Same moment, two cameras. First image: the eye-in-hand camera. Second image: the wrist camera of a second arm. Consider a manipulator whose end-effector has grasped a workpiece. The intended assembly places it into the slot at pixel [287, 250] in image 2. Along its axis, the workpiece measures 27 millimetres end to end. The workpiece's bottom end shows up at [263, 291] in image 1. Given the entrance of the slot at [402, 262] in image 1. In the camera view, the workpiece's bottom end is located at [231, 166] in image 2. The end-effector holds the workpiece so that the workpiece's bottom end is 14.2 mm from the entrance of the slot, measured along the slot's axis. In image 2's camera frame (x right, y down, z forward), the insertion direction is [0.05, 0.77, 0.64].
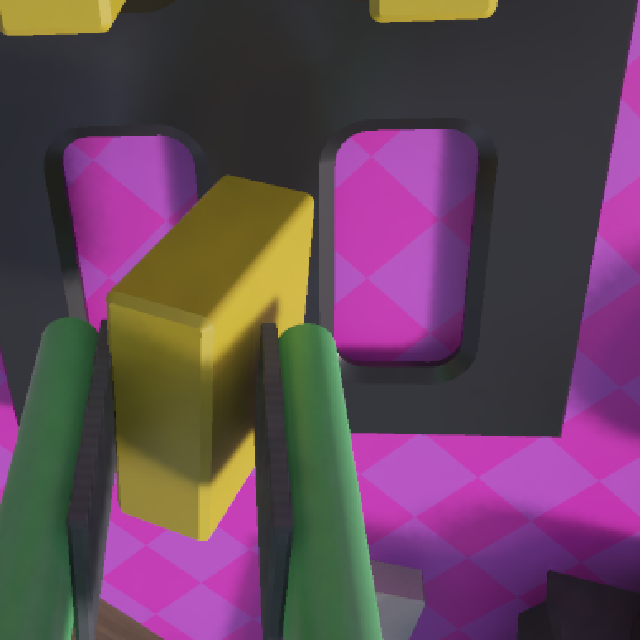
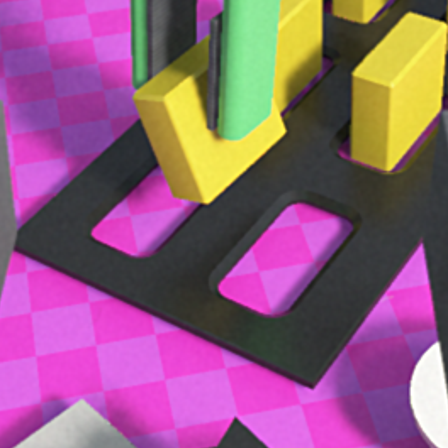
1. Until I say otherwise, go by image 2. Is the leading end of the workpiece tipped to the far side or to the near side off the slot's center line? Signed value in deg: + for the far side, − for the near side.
-11
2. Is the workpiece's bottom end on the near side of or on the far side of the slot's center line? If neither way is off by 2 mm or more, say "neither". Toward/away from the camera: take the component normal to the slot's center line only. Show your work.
Image 2: leading end at [231, 166], slot at [287, 250]
Image 1: leading end at [263, 291], slot at [402, 262]
Let g be the gap along the axis, d the offset away from image 2's camera, and s the offset to the right in image 2
s ≈ -11.7 mm
In image 2 it looks 19.1 mm out along the axis: 0.71 g + 0.7 d + 0.02 s = 19.1
In image 1 it looks 1.7 mm out along the axis: 0.52 g - 0.76 d - 0.39 s = 1.7
Solving: g = 14.0 mm, d = 13.4 mm
Answer: far side
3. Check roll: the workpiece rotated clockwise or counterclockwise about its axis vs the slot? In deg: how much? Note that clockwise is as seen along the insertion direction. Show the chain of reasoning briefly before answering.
Across its leading end, its midline runs from [192, 201] to [267, 133]
Matched to the slot, that would run from [196, 201] to [263, 132]
So it's rolled about 5° clockwise
Answer: clockwise, 5 deg
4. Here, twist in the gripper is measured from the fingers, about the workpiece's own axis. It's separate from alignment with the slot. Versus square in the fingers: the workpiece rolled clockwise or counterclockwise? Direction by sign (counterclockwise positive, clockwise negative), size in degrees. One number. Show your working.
Across its leading end, its midline runs from [192, 201] to [267, 133]
Square in the fingers, that would run from [191, 201] to [268, 133]
So it's rolled about 1° counterclockwise
Answer: 1
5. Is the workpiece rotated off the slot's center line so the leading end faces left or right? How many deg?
right, 16 deg
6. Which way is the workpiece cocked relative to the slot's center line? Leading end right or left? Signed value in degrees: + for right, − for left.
16
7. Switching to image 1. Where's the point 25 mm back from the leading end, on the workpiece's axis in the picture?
[168, 415]
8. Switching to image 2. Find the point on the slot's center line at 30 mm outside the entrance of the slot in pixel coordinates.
[284, 147]
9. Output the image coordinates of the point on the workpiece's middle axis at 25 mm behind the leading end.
[194, 70]
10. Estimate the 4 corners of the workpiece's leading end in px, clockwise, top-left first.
[177, 198], [252, 131], [283, 135], [207, 204]
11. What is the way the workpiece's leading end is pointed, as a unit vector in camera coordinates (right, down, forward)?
[0.32, 0.83, 0.45]
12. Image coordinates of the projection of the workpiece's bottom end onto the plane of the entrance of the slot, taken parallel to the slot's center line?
[234, 212]
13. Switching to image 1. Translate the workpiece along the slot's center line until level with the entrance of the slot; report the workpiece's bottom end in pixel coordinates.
[270, 233]
